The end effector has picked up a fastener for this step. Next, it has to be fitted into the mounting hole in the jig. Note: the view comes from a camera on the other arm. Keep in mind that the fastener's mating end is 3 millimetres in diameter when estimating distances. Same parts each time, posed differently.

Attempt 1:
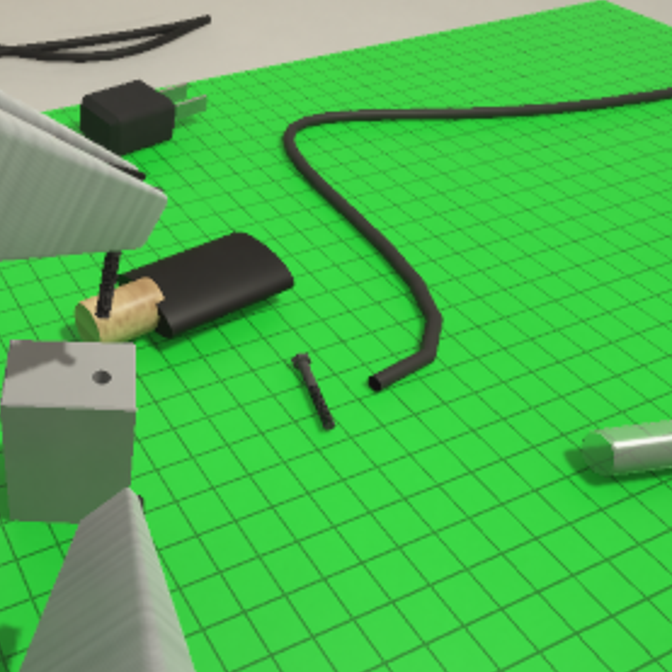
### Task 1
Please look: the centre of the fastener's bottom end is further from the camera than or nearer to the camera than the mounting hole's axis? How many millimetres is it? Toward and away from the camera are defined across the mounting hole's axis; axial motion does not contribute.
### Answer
Further, 2.9 mm
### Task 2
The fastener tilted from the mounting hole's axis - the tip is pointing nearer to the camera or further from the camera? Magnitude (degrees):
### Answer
Nearer, 12°
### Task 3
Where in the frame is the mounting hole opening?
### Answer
[101, 377]

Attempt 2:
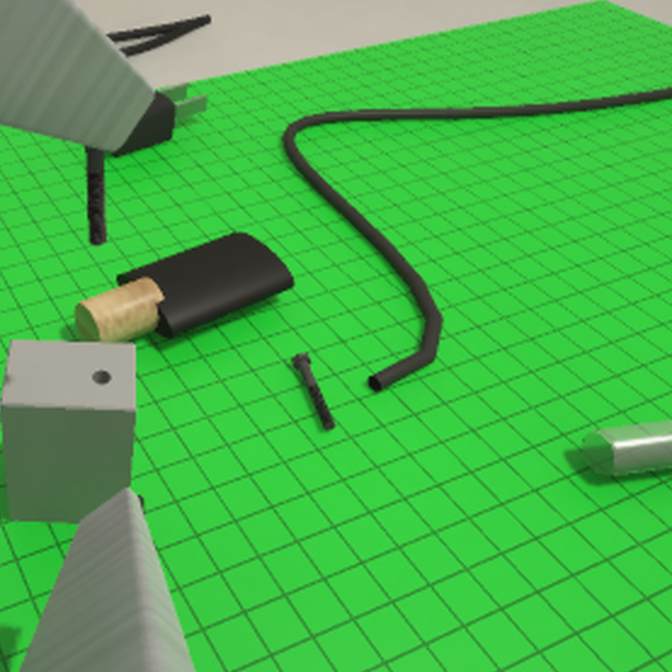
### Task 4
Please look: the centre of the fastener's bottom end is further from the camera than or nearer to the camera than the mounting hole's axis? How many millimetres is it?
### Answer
Nearer, 4.4 mm
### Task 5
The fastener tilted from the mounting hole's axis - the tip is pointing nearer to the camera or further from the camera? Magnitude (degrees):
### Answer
Nearer, 5°
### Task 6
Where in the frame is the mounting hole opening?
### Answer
[101, 377]
